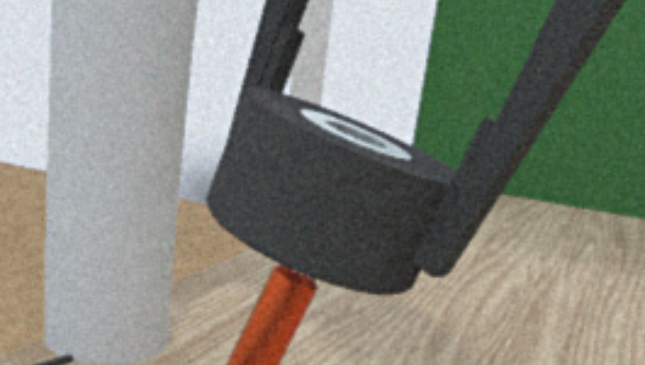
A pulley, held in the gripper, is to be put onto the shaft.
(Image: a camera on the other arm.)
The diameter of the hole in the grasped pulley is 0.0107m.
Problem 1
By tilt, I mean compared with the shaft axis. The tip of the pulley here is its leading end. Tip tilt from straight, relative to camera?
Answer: 7° away from the camera.
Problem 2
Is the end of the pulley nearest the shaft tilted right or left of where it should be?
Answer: right
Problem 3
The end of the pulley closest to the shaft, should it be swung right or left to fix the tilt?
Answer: It should be swung left.
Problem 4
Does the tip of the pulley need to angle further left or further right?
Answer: Further left
